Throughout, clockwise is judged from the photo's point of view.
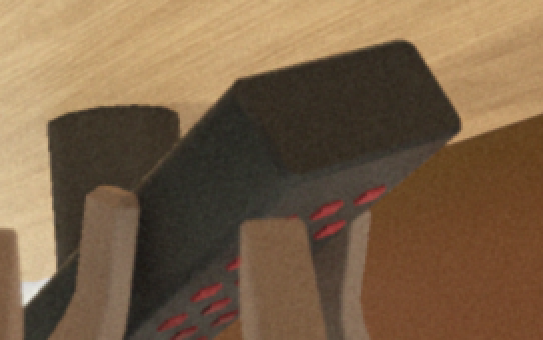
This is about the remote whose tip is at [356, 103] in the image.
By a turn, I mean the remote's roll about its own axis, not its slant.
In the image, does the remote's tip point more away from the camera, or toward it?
toward

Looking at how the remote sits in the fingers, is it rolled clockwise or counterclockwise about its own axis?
counterclockwise

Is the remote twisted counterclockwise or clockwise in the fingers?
counterclockwise
